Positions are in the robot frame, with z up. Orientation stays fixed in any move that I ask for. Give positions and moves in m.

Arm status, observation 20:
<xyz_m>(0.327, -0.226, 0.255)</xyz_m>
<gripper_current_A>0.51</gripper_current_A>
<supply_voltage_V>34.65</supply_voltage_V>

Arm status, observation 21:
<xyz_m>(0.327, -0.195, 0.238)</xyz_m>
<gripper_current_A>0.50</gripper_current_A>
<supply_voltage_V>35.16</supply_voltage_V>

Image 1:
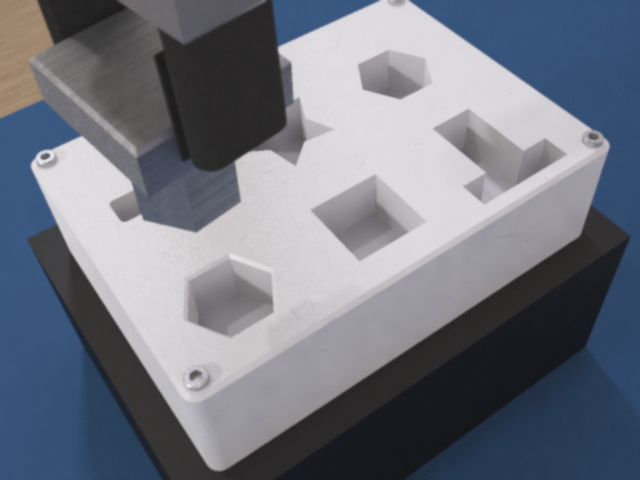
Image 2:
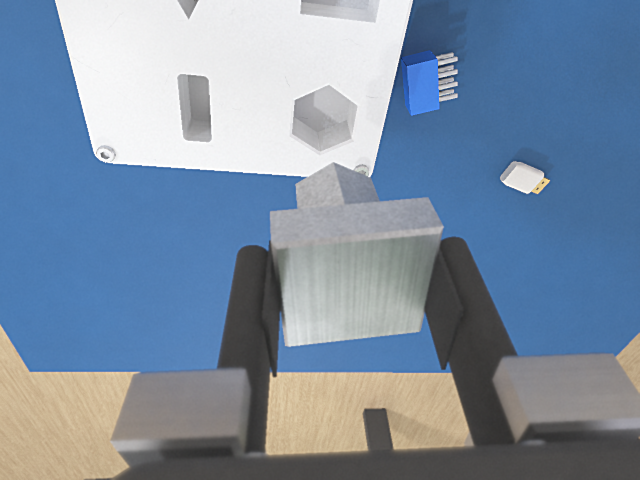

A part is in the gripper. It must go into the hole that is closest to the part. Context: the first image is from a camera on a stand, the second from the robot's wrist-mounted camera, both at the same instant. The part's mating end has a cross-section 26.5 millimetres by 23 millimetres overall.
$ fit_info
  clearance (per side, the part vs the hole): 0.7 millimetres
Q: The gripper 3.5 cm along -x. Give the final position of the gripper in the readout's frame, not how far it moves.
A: (0.292, -0.195, 0.238)
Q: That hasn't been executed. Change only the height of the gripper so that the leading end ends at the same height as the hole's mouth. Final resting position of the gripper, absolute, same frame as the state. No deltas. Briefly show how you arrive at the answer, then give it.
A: Now at (0.327, -0.195, 0.238)
Move by (0.000, 0.000, -0.046)
x: 0.327 + 0.000 = 0.327
y: -0.195 + 0.000 = -0.195
z: 0.238 - 0.046 = 0.192
Answer: (0.327, -0.195, 0.192)
